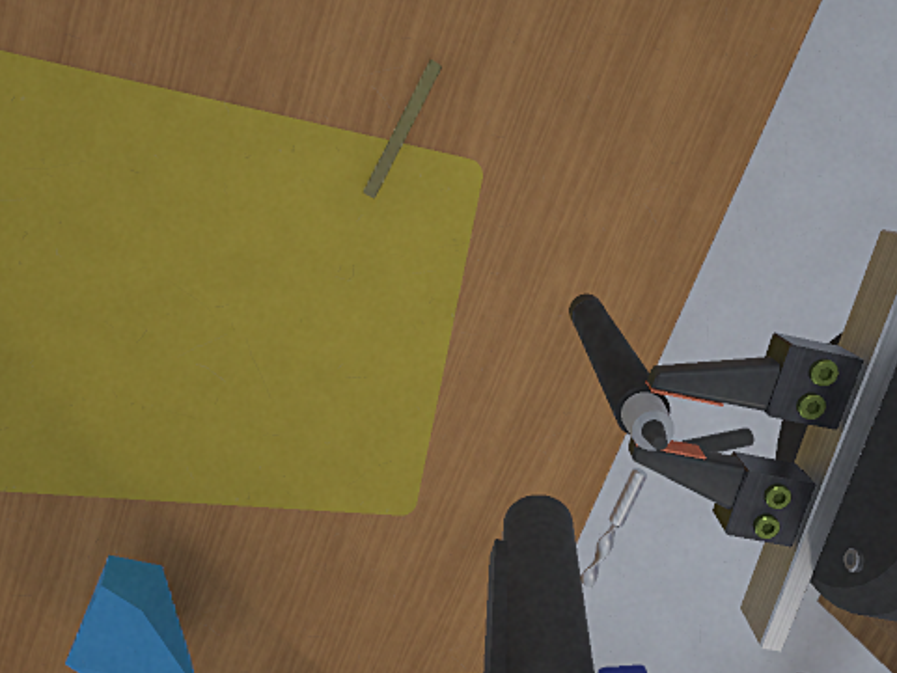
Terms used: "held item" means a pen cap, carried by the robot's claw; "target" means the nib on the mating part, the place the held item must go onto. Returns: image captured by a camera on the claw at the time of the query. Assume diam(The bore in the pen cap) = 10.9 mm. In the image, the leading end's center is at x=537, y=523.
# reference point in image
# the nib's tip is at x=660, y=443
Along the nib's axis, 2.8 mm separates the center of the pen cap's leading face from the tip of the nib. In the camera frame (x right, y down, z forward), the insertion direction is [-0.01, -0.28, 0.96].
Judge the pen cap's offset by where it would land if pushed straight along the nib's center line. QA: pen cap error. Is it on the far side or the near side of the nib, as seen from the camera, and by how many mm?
Far side, 8.5 mm
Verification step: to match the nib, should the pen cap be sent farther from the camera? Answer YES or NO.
NO
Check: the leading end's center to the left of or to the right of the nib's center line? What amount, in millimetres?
left, 29.0 mm
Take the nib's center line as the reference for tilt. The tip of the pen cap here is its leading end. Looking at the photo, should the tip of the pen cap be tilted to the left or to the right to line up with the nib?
To the left.
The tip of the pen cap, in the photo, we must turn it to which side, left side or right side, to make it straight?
left
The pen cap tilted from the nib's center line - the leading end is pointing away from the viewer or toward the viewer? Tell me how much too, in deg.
toward, 4 degrees
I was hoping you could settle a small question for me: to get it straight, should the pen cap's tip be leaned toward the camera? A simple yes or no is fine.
No
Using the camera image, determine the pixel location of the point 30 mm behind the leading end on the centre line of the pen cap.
x=544, y=631
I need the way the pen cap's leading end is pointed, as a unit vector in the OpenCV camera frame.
[0.01, -0.35, 0.94]
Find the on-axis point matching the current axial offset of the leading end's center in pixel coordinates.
x=663, y=449
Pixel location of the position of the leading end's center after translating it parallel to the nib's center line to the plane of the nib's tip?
x=537, y=516
